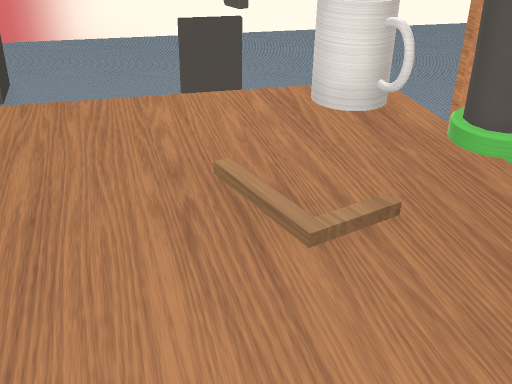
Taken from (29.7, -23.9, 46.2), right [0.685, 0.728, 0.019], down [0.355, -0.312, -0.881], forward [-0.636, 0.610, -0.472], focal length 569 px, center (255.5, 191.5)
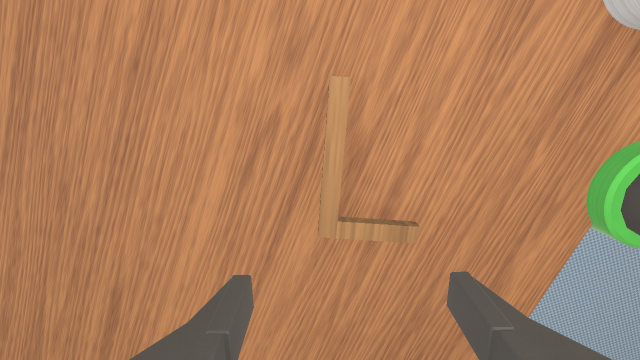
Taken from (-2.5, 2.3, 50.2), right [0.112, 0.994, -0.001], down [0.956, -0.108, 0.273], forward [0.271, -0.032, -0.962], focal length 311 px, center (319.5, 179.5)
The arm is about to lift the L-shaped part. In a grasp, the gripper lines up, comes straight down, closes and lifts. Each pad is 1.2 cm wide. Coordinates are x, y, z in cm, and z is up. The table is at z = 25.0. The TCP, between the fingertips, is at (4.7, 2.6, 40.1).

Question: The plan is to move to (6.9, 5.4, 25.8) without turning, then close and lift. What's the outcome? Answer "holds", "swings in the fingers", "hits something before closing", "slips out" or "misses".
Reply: hits something before closing
